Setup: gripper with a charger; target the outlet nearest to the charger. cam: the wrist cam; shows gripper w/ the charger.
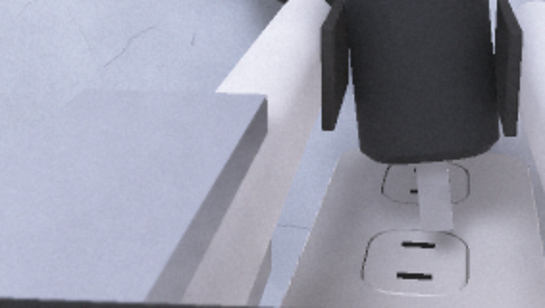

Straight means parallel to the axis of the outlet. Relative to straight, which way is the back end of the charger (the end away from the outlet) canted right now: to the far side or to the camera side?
Far side
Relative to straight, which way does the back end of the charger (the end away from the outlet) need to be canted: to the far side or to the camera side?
Camera side
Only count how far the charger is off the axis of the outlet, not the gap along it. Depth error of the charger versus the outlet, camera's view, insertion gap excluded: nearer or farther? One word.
farther
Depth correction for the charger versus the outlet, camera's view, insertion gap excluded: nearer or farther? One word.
nearer
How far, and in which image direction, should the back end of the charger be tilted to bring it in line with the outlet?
7° to the right
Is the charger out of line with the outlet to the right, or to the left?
right
